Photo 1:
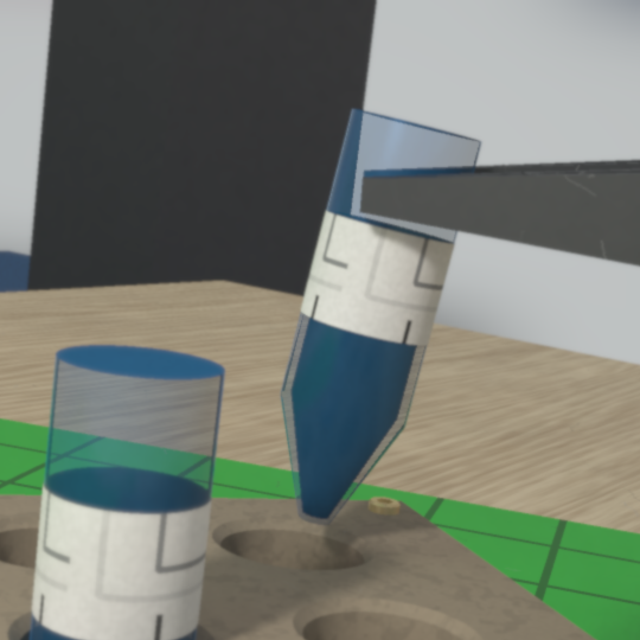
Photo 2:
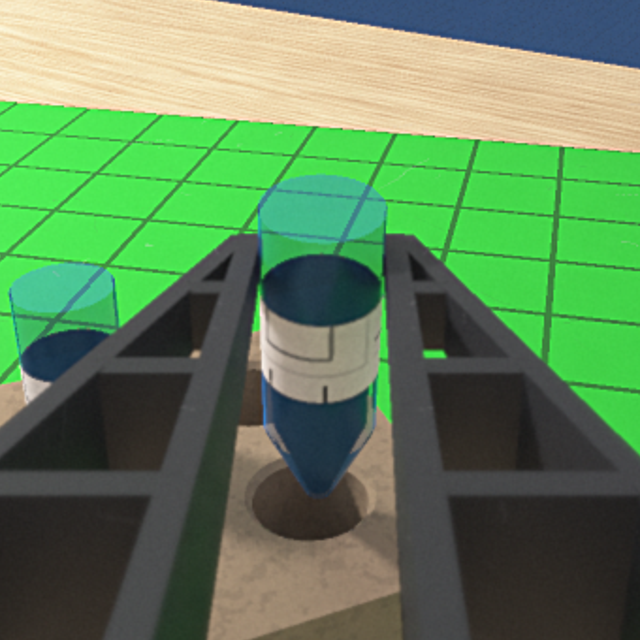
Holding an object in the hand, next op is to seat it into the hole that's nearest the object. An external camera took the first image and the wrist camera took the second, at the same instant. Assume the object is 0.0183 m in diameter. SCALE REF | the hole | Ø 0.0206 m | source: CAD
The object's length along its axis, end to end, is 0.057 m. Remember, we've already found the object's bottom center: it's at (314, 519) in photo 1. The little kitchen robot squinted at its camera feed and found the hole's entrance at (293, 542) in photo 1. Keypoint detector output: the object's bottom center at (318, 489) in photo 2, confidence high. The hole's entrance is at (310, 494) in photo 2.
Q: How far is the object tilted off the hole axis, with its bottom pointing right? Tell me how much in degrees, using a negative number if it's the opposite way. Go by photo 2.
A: -1

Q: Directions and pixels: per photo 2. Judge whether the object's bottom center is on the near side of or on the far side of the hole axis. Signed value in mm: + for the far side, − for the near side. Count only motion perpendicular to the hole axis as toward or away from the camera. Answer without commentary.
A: -3

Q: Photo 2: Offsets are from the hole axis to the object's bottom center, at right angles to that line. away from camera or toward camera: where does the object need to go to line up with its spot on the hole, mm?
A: away from camera, 3 mm

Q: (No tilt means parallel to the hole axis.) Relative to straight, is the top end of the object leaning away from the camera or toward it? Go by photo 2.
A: It leans 7 degrees toward the camera.
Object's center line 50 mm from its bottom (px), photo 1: (403, 176)
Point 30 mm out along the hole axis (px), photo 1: (318, 334)
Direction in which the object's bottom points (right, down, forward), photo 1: [-0.24, 0.96, 0.14]
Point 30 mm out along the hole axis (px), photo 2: (308, 349)
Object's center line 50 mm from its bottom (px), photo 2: (321, 249)
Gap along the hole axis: 3 mm
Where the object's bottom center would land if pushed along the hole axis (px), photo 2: (318, 504)
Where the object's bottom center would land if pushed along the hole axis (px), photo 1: (311, 541)

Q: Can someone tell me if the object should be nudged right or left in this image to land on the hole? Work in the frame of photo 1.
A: It should be nudged left.

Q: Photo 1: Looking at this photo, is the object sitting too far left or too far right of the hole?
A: It's sitting too far right.
